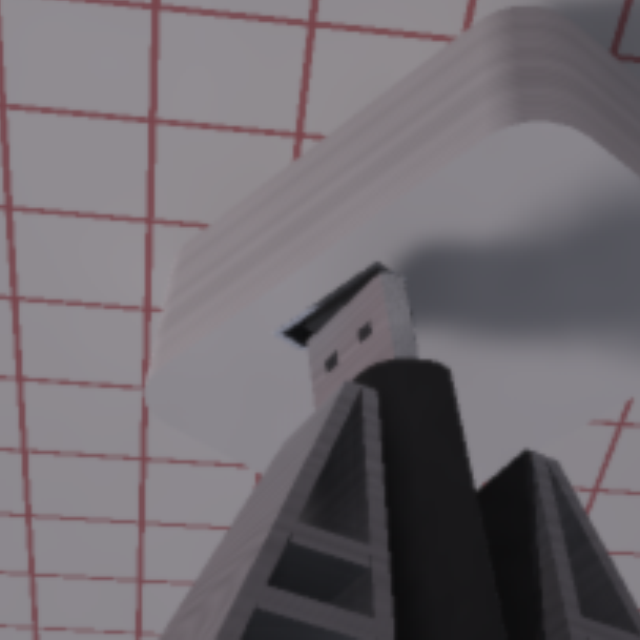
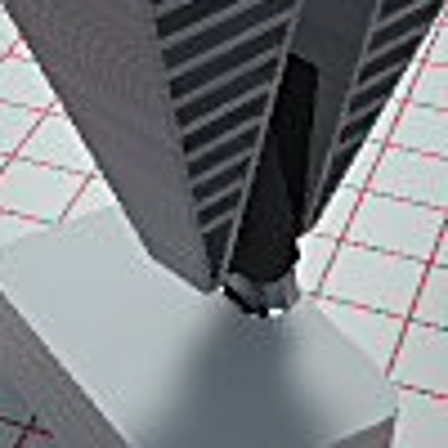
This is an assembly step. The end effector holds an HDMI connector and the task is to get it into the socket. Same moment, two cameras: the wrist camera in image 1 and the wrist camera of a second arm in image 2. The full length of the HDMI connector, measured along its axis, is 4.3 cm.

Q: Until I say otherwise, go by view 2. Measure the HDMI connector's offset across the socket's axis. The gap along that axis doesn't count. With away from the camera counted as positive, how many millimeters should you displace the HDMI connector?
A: 2.1 mm
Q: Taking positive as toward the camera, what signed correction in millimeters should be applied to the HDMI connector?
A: -2.1 mm
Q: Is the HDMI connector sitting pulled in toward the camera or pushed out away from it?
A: Pulled in toward the camera, 2.1 mm.
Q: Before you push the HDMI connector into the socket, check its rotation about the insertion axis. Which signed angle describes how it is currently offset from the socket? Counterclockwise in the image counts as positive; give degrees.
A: +12°
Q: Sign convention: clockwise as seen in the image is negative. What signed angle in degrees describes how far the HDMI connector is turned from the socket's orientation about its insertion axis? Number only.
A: 12
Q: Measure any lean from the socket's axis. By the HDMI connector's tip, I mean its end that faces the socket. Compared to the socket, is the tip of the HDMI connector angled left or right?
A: Right.
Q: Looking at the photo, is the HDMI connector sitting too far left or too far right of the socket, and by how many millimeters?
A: Too far right, 2.8 mm
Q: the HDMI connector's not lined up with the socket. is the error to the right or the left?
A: to the right
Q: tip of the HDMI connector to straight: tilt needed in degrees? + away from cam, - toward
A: -10°
